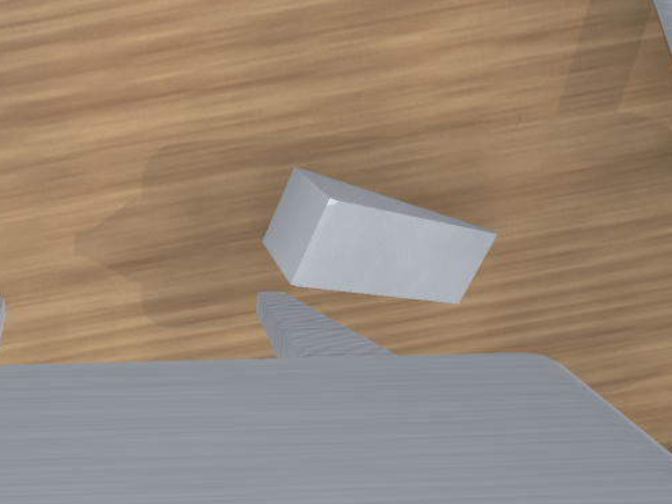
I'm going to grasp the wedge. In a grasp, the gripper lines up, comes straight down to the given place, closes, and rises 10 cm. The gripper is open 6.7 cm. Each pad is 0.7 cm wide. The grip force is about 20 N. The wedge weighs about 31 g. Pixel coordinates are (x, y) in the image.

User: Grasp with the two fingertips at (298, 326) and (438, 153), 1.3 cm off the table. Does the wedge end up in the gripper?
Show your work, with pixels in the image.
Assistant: Way in: clear.
The fingers overlap it by 1.2 cm from their tips.
Width at the pads: 2.8 cm
Once gripped, the pads press on it about 15° from head-on.
Weight: about 31 g
Center of mass: (364, 240), 0.2 cm horizontally from the middle of where it's gripped
The pads can hold that.
Answer: Yes
